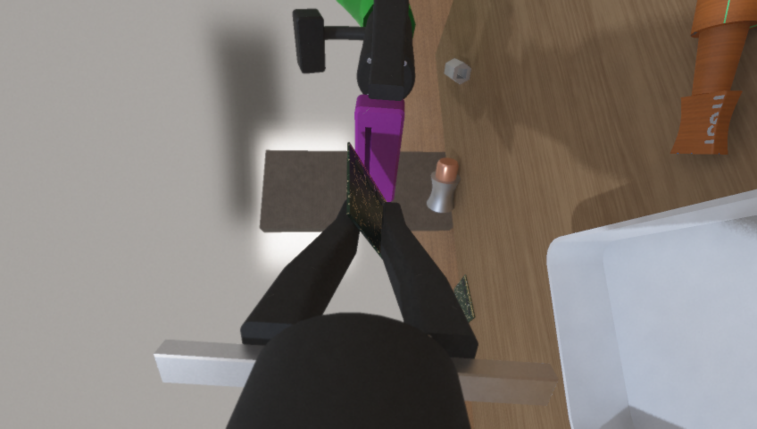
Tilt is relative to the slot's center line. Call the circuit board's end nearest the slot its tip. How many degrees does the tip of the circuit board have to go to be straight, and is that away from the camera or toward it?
5°, toward the camera
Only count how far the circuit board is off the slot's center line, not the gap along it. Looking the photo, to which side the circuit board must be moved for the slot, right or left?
Left
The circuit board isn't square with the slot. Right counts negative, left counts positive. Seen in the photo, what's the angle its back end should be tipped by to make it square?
6°
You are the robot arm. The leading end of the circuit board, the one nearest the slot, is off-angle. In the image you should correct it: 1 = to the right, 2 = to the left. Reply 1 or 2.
1
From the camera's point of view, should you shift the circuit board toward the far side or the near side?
The far side
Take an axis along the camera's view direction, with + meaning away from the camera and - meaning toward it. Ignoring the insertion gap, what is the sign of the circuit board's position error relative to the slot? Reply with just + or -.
-
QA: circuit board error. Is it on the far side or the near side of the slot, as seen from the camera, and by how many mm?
Near side, 2.5 mm
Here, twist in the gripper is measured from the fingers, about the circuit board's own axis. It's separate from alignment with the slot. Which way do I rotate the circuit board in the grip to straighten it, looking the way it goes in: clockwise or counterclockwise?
clockwise
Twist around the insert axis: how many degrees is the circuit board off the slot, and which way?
28°, counterclockwise
